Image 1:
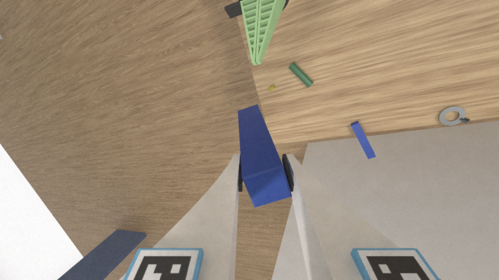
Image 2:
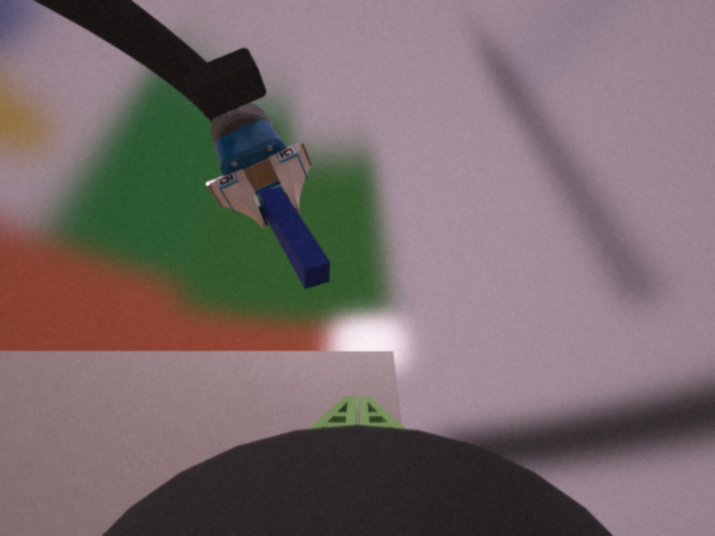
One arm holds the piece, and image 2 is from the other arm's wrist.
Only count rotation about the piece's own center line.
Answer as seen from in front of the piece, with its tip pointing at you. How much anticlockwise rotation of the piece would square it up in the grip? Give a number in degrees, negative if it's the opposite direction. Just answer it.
18
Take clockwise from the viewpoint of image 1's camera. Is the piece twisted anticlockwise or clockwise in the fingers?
Anticlockwise
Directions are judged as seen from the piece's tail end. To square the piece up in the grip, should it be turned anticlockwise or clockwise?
Clockwise
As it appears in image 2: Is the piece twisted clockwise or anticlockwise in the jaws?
Clockwise
